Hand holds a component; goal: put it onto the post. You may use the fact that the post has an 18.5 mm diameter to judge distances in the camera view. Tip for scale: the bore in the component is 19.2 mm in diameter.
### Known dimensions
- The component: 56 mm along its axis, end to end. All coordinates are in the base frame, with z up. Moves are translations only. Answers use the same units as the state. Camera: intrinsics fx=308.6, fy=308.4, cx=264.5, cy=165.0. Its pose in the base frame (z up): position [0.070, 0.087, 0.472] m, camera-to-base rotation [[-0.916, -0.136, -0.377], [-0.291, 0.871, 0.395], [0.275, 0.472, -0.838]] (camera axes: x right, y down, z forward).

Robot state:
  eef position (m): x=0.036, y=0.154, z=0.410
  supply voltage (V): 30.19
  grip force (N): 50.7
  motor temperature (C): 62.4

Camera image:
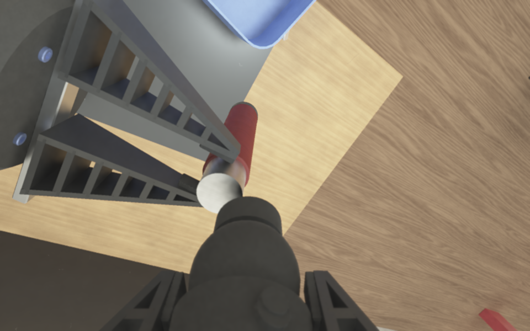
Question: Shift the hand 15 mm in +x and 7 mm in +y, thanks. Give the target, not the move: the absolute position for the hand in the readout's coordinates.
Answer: x=0.051, y=0.161, z=0.410

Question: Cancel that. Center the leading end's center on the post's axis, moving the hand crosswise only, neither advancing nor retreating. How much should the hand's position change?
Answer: x=0.013, y=-0.002, z=-0.004

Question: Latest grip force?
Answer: 50.7 N
